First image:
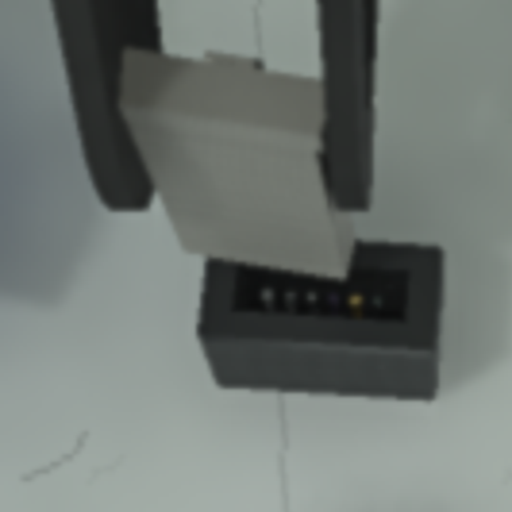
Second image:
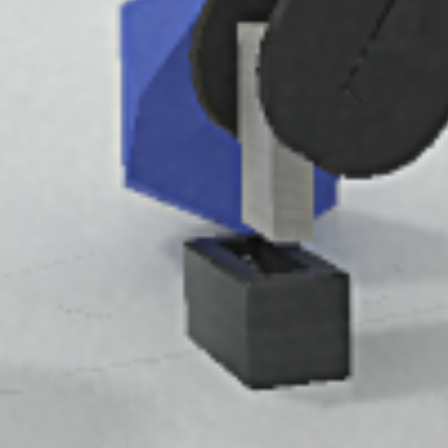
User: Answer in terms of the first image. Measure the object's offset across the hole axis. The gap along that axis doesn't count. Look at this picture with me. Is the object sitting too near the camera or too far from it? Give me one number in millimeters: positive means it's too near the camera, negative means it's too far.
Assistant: -4.8 mm
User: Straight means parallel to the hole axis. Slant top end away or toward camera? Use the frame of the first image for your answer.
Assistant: toward
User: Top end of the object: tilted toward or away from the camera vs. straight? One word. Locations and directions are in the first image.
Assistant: away
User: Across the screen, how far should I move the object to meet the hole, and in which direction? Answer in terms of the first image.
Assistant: 3.7 mm to the right
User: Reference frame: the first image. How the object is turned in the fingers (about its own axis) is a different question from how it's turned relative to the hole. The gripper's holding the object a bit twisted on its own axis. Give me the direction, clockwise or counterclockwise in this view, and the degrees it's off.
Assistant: Clockwise, 12°
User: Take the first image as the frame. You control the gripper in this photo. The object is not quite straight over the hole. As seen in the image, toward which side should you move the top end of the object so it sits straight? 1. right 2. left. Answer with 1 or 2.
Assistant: 1
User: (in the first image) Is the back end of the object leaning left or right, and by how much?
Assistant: Left, 2°
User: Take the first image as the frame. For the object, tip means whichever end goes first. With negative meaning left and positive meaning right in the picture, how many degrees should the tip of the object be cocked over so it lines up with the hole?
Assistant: -2°
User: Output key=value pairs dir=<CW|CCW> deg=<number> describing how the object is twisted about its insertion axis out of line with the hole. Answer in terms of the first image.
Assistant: dir=CW deg=8
